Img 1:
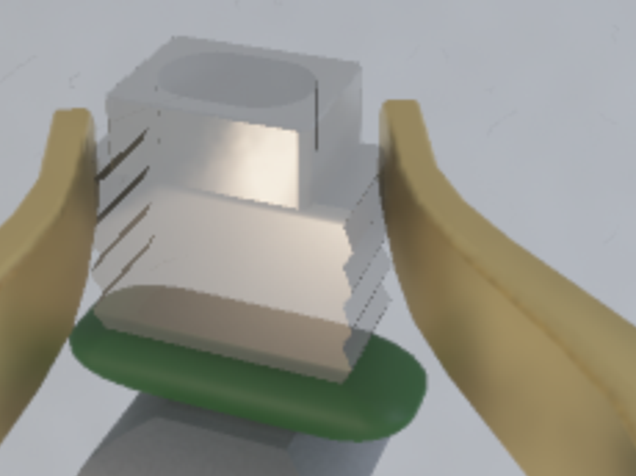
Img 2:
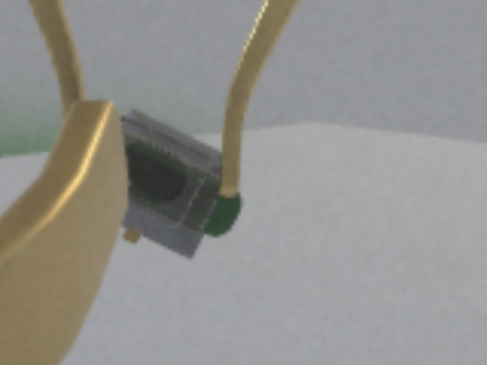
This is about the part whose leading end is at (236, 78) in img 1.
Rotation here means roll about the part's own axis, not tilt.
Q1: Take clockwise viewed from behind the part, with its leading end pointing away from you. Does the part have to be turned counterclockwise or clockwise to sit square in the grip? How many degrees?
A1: clockwise, 24.1 degrees

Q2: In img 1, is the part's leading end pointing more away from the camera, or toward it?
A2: toward

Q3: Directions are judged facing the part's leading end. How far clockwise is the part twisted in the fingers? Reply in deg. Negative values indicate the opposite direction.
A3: 24.1

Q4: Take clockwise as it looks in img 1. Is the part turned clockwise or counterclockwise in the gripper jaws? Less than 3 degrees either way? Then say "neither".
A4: clockwise

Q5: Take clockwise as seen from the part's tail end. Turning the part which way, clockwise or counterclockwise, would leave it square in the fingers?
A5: clockwise
